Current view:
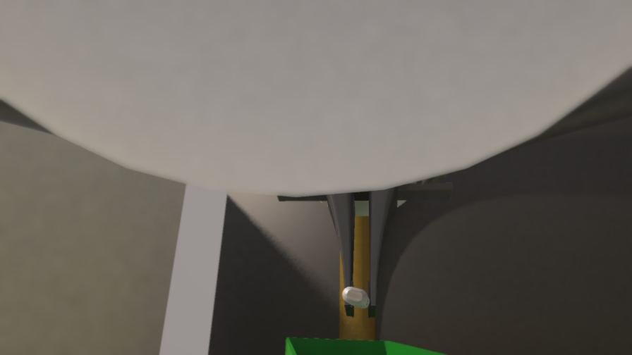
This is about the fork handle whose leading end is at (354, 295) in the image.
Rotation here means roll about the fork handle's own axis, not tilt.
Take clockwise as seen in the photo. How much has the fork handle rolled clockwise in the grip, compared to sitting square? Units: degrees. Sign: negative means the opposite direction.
14
